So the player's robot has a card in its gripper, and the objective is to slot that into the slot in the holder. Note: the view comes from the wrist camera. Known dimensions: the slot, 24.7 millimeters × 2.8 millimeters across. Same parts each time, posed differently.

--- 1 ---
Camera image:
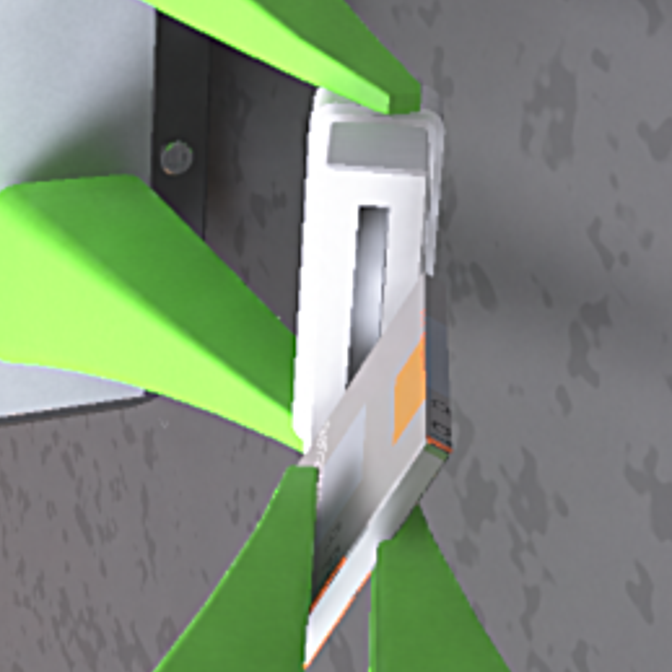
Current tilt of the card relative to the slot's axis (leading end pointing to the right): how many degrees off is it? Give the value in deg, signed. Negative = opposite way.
1
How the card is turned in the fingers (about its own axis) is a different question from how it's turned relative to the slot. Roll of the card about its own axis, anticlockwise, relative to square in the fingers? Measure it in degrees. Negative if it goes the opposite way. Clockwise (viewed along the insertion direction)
-27
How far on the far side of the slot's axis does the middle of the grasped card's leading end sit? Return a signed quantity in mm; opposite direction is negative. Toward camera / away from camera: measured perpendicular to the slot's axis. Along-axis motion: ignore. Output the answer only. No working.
2.7
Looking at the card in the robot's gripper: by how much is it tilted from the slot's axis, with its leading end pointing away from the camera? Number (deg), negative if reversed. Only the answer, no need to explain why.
0
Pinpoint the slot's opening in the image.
[364, 340]

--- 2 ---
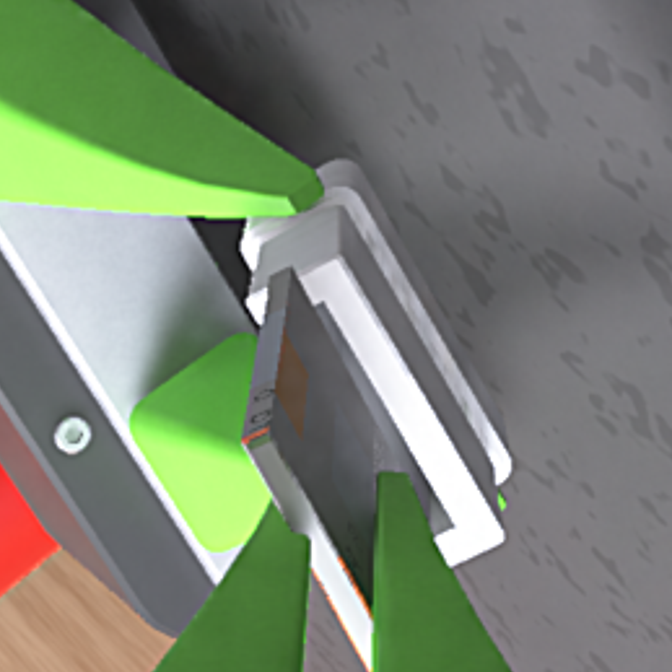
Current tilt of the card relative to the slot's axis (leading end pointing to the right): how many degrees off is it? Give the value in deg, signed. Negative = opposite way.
0
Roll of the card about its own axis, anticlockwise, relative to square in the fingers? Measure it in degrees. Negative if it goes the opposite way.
30
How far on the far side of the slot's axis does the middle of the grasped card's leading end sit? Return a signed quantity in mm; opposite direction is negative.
-4.9
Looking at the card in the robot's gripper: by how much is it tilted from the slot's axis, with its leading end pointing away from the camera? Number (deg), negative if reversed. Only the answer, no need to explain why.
0
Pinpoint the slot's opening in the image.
[378, 423]

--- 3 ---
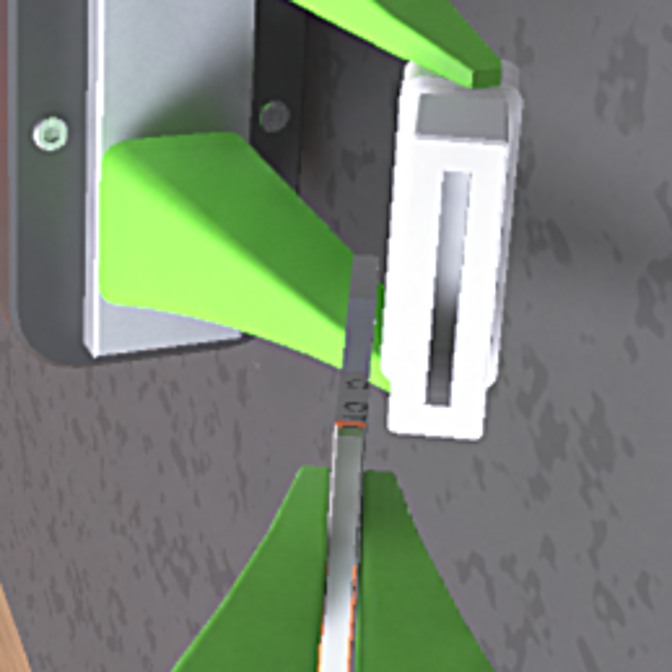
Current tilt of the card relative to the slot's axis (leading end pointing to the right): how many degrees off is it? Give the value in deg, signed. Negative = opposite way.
-2
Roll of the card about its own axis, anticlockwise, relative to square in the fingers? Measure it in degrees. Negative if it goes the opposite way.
0
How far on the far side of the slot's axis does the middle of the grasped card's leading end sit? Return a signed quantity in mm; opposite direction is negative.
0.0
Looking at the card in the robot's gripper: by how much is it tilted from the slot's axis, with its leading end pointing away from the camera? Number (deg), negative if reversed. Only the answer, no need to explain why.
1
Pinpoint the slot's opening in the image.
[447, 292]

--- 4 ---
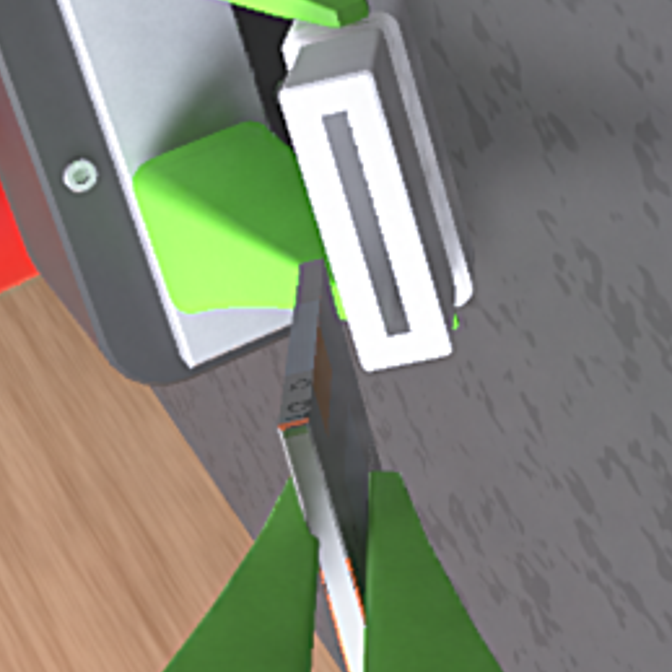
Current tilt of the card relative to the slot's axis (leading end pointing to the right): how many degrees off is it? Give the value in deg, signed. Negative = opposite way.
-4
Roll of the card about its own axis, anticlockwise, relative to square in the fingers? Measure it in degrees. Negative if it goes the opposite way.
18
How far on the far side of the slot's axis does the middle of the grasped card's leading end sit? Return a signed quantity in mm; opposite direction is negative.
2.3
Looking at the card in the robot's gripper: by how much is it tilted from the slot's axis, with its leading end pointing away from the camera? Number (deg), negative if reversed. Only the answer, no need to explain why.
6
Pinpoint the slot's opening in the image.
[367, 226]

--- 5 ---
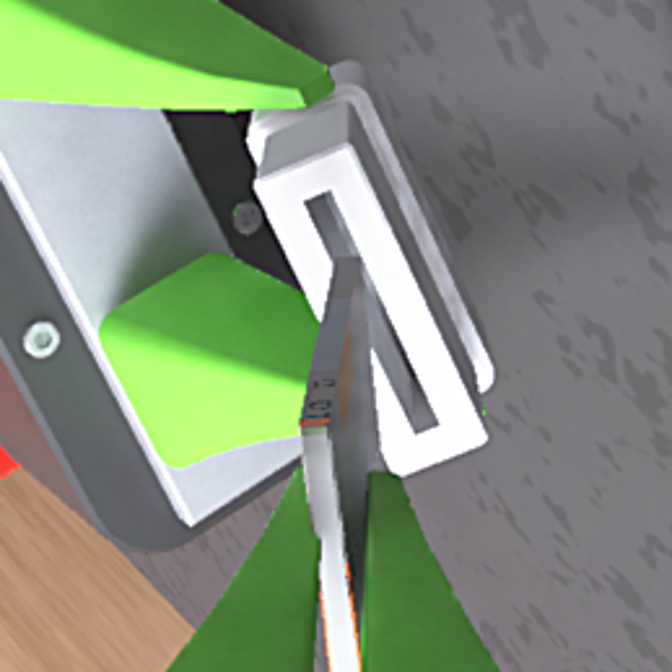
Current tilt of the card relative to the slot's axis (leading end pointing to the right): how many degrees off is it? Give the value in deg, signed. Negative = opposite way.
3
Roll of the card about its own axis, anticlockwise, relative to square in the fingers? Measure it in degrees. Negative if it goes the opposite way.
10
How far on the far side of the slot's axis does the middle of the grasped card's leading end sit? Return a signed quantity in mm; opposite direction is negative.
3.0
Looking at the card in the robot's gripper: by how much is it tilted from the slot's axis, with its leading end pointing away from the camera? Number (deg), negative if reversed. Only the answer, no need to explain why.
0
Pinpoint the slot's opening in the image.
[373, 315]

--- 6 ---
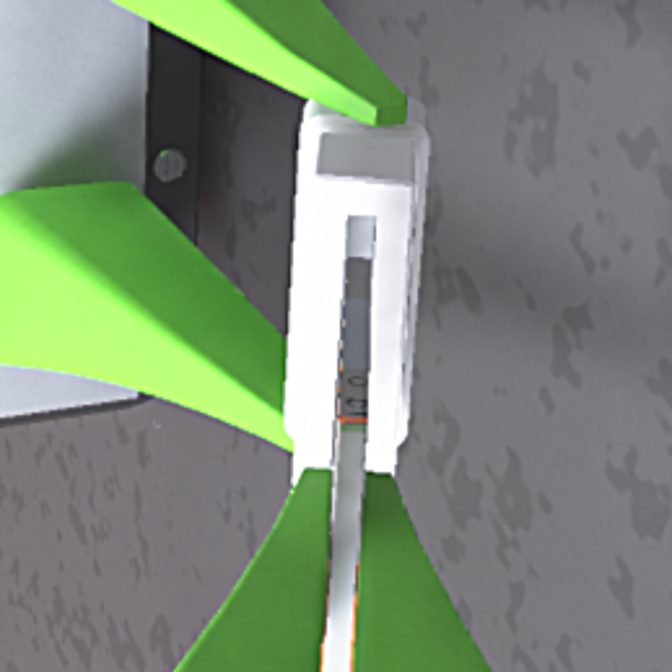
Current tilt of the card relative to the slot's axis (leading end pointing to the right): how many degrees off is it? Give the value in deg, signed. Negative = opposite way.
0
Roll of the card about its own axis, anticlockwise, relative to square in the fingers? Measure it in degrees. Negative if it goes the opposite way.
0
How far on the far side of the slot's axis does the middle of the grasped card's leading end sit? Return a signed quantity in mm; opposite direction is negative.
0.0
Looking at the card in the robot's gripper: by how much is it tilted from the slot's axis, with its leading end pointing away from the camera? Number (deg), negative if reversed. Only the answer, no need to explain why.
0
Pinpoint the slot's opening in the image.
[352, 343]

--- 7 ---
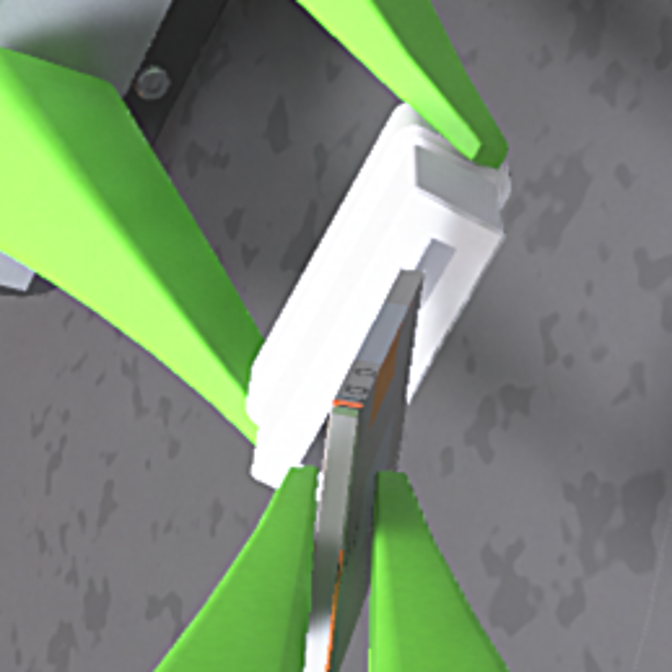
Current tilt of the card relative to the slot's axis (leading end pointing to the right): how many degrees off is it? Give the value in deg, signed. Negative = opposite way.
9
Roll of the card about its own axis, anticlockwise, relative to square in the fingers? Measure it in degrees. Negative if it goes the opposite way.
-3
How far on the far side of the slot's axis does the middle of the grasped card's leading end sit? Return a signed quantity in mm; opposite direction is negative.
1.1
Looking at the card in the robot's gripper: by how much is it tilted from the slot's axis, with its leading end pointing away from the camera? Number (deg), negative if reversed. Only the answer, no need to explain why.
4
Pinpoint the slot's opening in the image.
[375, 358]

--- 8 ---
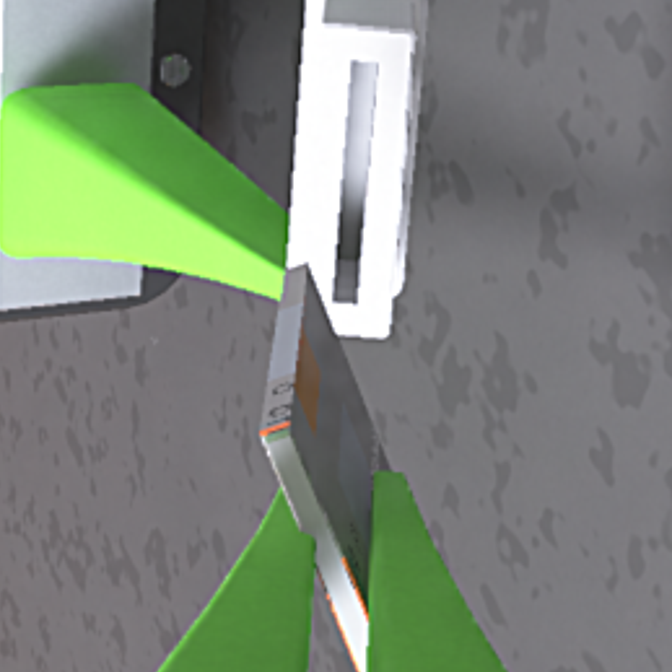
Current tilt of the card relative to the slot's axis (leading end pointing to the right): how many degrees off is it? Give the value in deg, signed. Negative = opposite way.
0
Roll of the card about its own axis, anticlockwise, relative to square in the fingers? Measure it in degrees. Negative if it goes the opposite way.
24
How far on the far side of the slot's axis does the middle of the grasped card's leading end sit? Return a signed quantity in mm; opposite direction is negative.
10.2
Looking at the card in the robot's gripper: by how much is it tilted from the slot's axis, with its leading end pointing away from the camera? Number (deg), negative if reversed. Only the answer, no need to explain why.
0
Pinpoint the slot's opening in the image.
[354, 185]
